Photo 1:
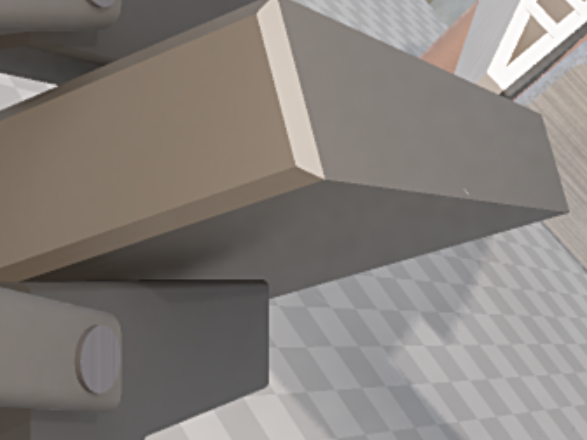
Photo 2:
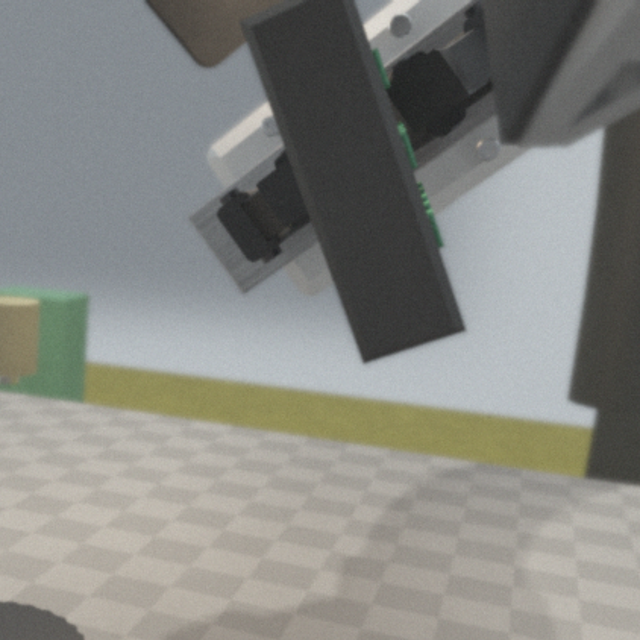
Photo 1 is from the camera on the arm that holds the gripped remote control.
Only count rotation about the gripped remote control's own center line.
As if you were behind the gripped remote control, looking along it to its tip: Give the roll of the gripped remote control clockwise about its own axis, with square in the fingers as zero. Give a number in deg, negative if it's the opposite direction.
-15
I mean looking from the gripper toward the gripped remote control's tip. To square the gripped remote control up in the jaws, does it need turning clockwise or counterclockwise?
clockwise
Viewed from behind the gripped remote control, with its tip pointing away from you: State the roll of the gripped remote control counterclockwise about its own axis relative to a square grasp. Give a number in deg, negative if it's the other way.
+15
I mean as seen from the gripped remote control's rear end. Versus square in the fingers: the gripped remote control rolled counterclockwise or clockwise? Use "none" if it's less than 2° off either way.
counterclockwise
